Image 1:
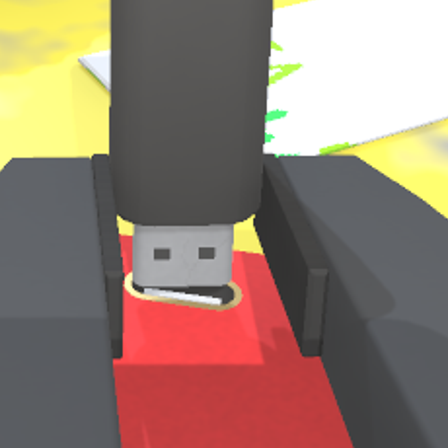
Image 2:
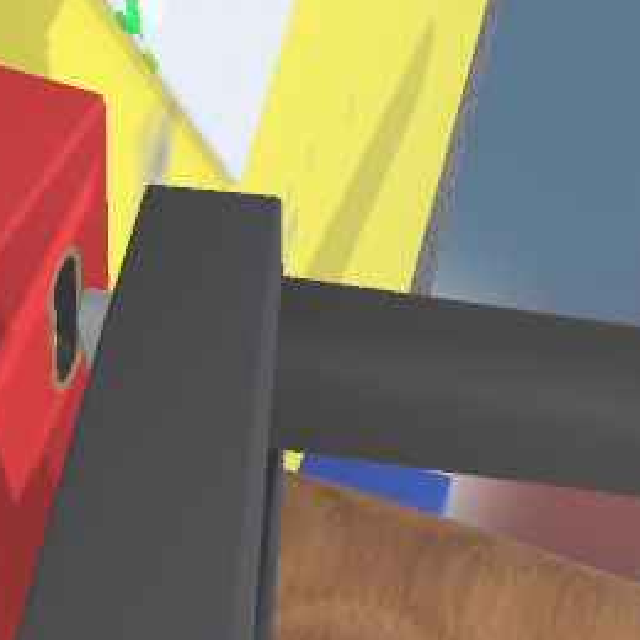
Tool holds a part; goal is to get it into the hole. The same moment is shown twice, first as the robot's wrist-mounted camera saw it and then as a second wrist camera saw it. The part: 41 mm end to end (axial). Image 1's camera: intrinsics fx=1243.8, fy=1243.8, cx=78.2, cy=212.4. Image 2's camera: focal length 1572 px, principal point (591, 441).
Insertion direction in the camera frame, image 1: [0.00, 0.81, 0.59]
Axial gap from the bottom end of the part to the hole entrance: 2 mm
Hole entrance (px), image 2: (65, 320)
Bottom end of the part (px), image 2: (87, 338)
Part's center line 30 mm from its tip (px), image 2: (605, 409)
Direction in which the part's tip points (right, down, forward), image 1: [0.01, 0.89, 0.46]
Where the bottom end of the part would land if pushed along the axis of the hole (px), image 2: (59, 331)
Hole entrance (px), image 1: (182, 288)
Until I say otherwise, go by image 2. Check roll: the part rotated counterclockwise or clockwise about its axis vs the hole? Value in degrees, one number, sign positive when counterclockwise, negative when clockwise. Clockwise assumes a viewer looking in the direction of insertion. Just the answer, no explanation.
14.2
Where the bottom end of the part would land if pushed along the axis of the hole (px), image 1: (180, 295)
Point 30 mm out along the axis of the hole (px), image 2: (569, 459)
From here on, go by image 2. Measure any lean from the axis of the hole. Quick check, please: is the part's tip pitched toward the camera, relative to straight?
Yes
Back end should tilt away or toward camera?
toward
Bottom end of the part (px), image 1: (181, 280)
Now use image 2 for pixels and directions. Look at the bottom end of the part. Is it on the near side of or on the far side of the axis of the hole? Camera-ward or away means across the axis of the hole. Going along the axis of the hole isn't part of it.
Near side
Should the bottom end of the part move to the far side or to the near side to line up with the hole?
Far side
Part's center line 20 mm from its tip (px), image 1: (189, 55)
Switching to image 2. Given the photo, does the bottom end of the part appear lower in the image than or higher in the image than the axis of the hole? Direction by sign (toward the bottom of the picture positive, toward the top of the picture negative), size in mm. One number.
1
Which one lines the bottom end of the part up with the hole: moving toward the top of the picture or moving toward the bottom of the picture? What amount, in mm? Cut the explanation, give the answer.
Up, 1 mm
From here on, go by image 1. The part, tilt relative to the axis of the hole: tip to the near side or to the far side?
Near side
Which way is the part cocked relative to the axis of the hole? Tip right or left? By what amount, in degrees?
Right, 1.5°
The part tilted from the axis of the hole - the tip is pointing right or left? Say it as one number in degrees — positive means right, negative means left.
1.5
